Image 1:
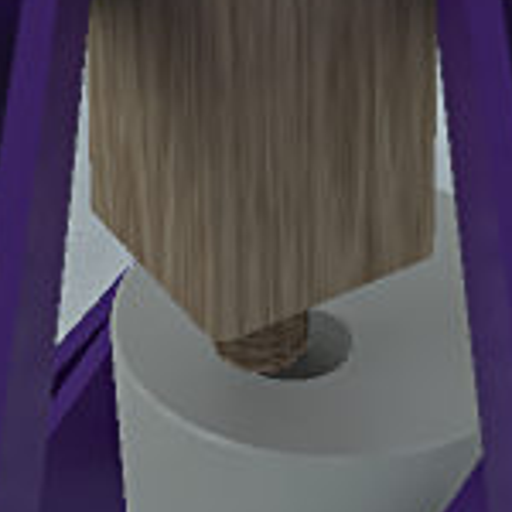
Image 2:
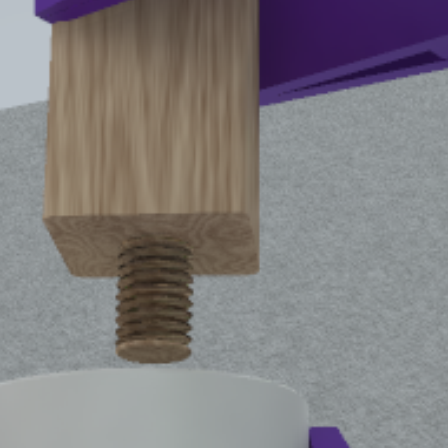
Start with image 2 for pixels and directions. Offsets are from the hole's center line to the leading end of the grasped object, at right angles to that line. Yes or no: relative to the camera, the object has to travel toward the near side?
No

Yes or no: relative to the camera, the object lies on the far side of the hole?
No

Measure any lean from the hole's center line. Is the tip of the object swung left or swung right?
It's swung left.

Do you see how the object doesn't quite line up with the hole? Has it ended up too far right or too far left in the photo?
It's ended up too far right.

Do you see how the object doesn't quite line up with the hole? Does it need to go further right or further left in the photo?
It needs to go further left.
